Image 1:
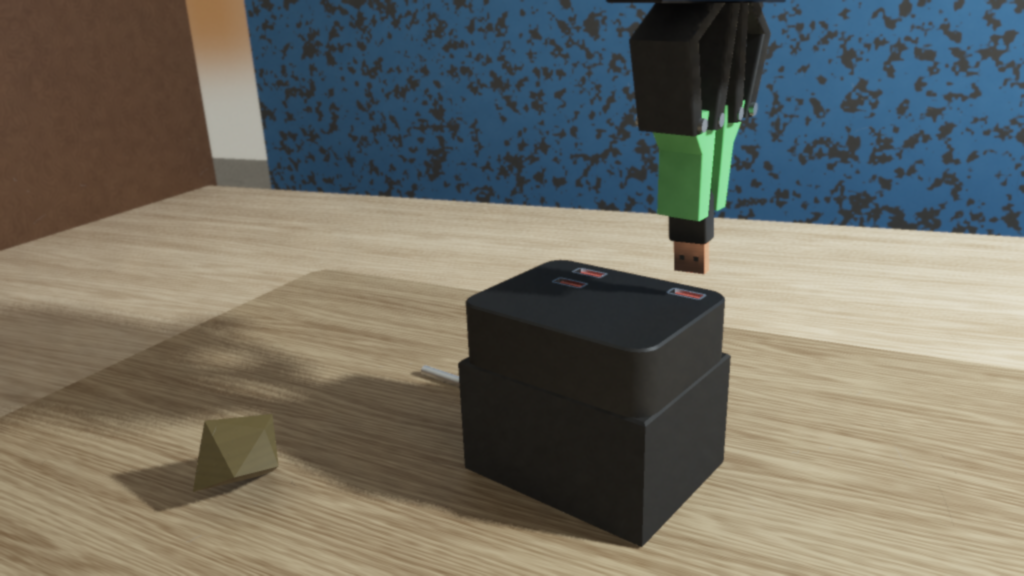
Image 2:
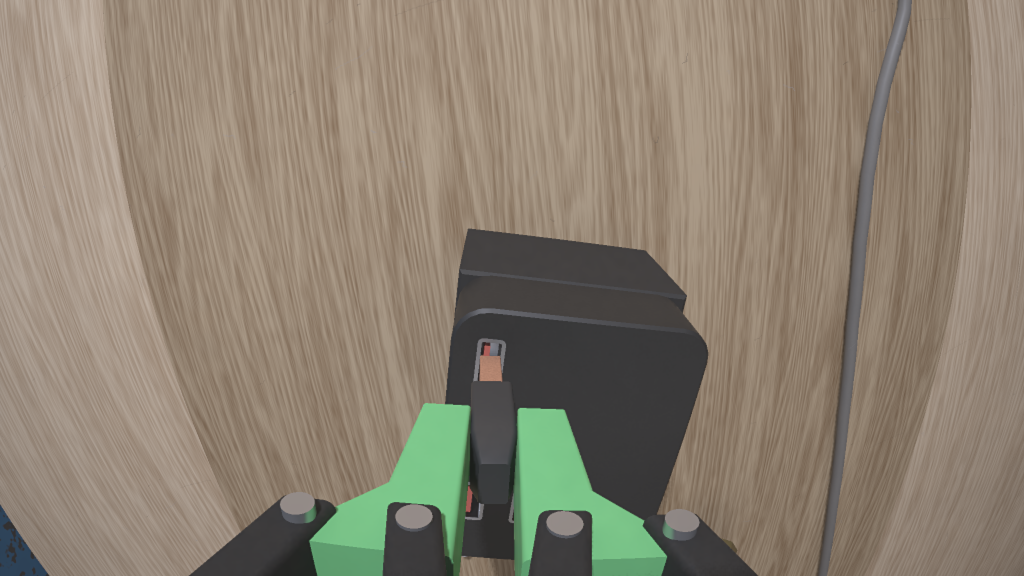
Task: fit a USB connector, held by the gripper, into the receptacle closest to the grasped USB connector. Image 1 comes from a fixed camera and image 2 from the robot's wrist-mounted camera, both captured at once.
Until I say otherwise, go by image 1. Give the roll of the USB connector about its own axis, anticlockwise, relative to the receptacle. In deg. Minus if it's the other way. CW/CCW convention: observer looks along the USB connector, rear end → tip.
4
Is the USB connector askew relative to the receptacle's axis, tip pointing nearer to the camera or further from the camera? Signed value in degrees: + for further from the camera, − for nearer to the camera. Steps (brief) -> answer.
Tip at (691,270)
10 mm back along its center line: (691,245)
If it were straight, that would be at (692,245)
The difference has a component of 0.1 px nearer to the camera
At about 0.81 px/mm, that's 0.1 / 0.81 = 0.1 mm
Its rear end leans asin(0.1 / 10) = 1° that way, so its tip points further from the camera
=> 1
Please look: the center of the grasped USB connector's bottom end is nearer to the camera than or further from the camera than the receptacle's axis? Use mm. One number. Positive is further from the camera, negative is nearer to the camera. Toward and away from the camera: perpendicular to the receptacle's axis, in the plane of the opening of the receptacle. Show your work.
Image 1: tip at (691,270), receptacle at (686,293)
Image 2: tip at (489,379), receptacle at (489,365)
Let g be the gap along the axis, d the offset away from image 1's camera, and s the offset to the right in image 1
s ≈ 1.5 mm
In image 1 it looks 8.5 mm out along the axis: 0.93 g + 0.35 d = 8.5
In image 2 it looks 0.1 mm across the axis (right is positive): -0.93 d - 0.36 s = 0.1
Solving: g = 9.4 mm, d = -0.7 mm
=> -0.7
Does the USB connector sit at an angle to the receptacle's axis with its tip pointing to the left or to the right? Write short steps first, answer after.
Tip at (691,270)
10 mm back along its center line: (691,245)
If it were straight, that would be at (692,245)
The difference has a component of 1.5 px to the left
At about 2.81 px/mm, that's 1.5 / 2.81 = 0.5 mm
Its rear end leans asin(0.5 / 10) = 3° that way, so its tip points to the right
=> right
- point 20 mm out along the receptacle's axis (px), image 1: (688,242)
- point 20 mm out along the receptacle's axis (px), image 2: (488,411)
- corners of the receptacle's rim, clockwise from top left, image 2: (481,341), (502,343), (496,389), (476,387)
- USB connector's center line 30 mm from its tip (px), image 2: (493,468)
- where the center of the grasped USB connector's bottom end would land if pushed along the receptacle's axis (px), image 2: (489,359)
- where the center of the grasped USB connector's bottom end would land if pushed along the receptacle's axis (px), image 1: (690,294)
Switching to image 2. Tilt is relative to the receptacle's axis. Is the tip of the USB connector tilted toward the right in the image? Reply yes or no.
no
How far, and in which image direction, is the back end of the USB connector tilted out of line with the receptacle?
2° to the right
